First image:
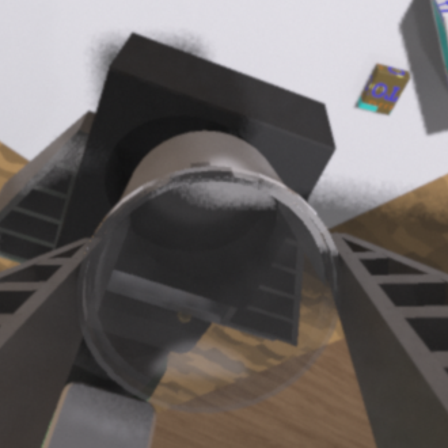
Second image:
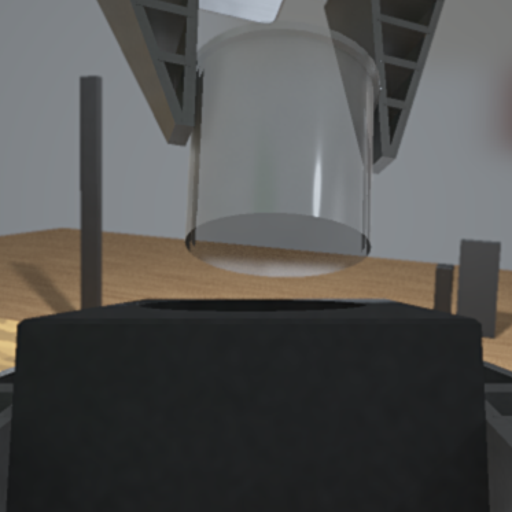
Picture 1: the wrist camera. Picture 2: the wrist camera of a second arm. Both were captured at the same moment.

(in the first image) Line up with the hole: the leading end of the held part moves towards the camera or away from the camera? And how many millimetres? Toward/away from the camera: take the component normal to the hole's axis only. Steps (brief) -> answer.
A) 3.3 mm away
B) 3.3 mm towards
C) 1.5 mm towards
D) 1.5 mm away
The first image: leading end at [204, 207], hole at [186, 188]
The second image: leading end at [278, 249], hole at [253, 304]
Let g be the gap along the axis, d the offset away from the first image's camera, and s the offset to the right in the first image
s ≈ 5.1 mm
In the first image it looks 3.3 mm out along the axis: 0.59 g + 0.8 d - 0.03 s = 3.3
In the second image it looks 10.5 mm out along the axis: 1.0 g - 0.05 d + 0.01 s = 10.5
Solving: g = 10.3 mm, d = -3.3 mm
Answer: A
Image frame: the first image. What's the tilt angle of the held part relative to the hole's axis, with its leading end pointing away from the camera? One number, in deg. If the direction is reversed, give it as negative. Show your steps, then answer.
If it were straight, the held part would be seen about 38° from end-on
It's seen about 22° from end-on
Its rear end leans 38 - 22 = 16° towards the camera, so its leading end points away from the camera
Answer: 16
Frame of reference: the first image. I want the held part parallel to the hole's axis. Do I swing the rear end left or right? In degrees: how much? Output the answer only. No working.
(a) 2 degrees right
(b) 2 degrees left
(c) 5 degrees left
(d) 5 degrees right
c
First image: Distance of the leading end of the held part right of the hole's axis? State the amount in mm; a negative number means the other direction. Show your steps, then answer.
Leading end at [204, 207], hole at [186, 188]
Gap along the axis ≈ 10.3 mm
Pushed straight in, it lands at [208, 181]
Its miss has a component of 20.5 px right
Scale that way ≈ 3.98 px/mm
Offset = 20.5 / 3.98 = 5.2 mm
Answer: 5.2
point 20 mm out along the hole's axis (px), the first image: [174, 242]
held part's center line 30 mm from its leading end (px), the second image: [282, 121]
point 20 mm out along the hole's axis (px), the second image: [254, 198]
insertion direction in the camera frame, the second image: [0.00, 0.99, -0.12]
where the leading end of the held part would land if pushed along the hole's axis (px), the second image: [277, 302]
